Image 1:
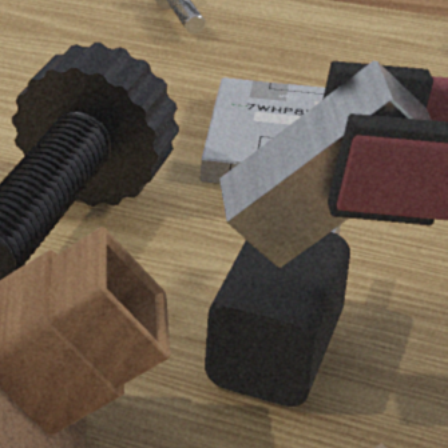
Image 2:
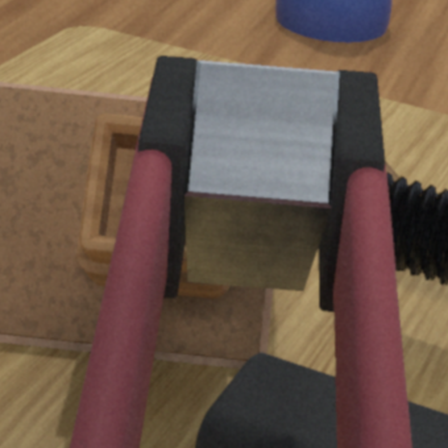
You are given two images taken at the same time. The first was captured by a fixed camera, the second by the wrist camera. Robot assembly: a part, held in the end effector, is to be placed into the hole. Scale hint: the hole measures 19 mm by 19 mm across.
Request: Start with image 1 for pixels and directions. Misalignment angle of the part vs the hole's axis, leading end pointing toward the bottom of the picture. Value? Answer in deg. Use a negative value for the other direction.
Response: 5
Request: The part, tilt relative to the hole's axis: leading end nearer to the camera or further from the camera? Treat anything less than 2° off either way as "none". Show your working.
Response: Leading end at (247, 223)
30 mm back along its center line: (350, 147)
If it were straight, that would be at (359, 156)
The difference has a component of 1.3 px nearer to the camera
At about 0.82 px/mm, that's 1.3 / 0.82 = 1.6 mm
Its back end leans asin(1.6 / 30) = 3° that way, so its leading end points further from the camera
So: further
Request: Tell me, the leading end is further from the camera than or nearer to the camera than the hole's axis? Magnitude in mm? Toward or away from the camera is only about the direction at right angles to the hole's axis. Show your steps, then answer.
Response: Leading end at (247, 223), hole at (135, 290)
Gap along the axis ≈ 25.1 mm
Pushed straight in, it lands at (161, 275)
Its miss has a component of 29.3 px further from the camera
Scale that way ≈ 1.46 px/mm
Offset = 29.3 / 1.46 = 20.1 mm
So: further, 20.1 mm
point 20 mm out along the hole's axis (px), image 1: (207, 247)
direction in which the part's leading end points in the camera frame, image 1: [-0.66, 0.61, 0.43]
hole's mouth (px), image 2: (157, 187)
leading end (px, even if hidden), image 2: (250, 231)
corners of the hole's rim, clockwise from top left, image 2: (111, 130), (216, 141), (204, 245), (97, 233)
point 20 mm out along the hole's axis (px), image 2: (151, 162)
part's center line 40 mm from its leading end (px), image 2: (261, 148)
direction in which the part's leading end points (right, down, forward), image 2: [-0.02, 0.32, 0.95]
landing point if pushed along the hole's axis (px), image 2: (247, 255)
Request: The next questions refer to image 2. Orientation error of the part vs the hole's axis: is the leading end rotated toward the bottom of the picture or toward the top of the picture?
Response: down
